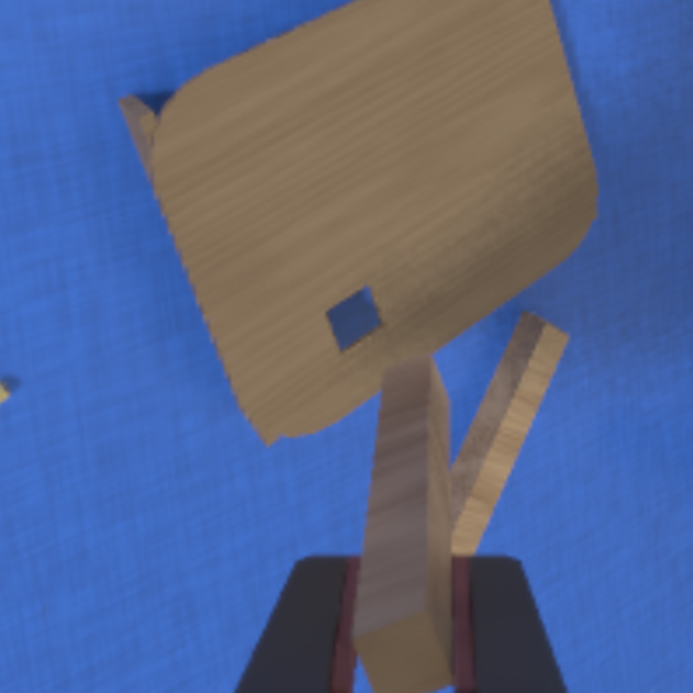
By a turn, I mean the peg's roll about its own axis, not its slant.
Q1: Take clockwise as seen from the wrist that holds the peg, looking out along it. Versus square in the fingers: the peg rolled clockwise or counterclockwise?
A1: Counterclockwise

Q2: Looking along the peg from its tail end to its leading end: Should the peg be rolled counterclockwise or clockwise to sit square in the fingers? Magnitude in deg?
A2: 22 degrees clockwise

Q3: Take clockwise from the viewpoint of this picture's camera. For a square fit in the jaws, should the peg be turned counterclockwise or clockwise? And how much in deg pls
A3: 22 degrees clockwise
